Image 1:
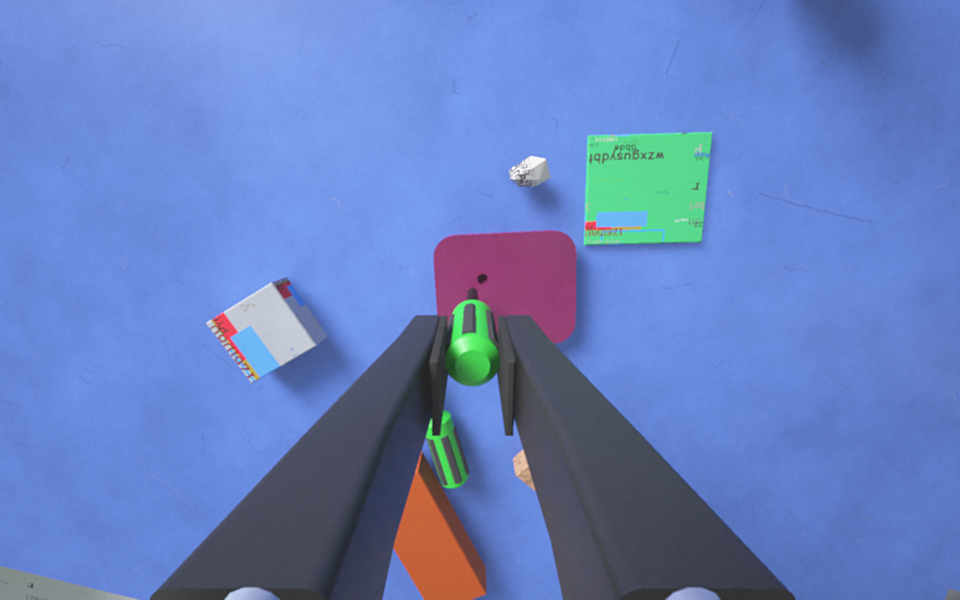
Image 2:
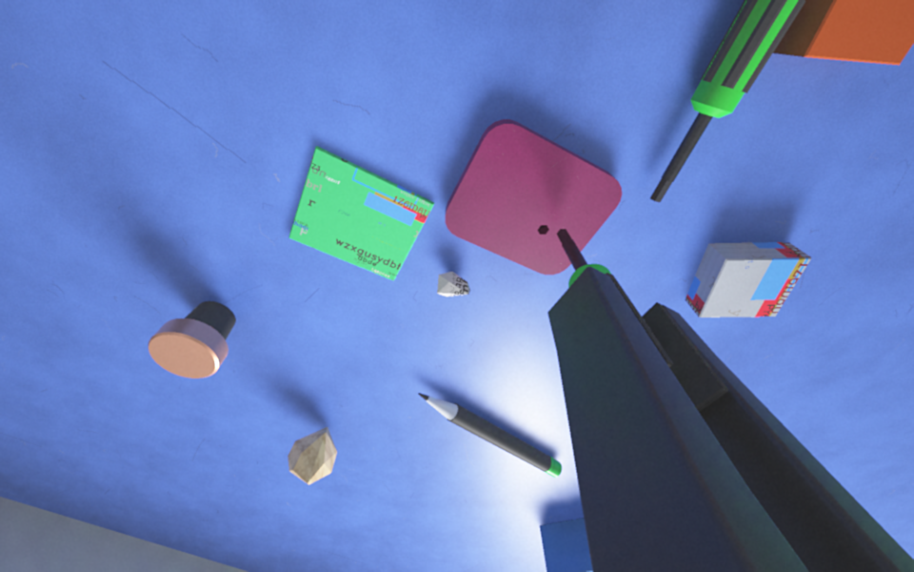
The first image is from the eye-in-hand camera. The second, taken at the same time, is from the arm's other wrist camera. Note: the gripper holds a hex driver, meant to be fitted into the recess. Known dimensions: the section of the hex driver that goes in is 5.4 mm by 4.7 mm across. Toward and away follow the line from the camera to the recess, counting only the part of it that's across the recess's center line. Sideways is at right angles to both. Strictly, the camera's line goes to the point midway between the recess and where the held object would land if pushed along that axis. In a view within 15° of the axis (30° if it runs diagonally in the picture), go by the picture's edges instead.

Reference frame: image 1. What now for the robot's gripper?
Tilt the hex driver's rear end 2 degrees toward the top of the picture, pivoting on its tip. Roll it 3 degrees anticlockwise, as seen from its rear end. Shift the hex driver 5 mm to the right and 5 mm toward the top of the picture. Then slide it straight in.
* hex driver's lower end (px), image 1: (472, 292)
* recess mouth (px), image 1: (482, 279)
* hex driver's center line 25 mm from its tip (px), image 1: (472, 308)
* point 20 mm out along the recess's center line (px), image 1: (483, 287)
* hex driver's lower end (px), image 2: (562, 233)
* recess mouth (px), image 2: (543, 229)
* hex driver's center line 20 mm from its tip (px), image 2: (574, 254)
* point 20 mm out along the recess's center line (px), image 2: (551, 251)
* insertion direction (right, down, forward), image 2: [0.02, -0.58, 0.82]
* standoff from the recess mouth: 8 mm
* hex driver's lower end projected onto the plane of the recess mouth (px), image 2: (558, 225)
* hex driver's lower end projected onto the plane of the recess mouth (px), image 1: (472, 289)
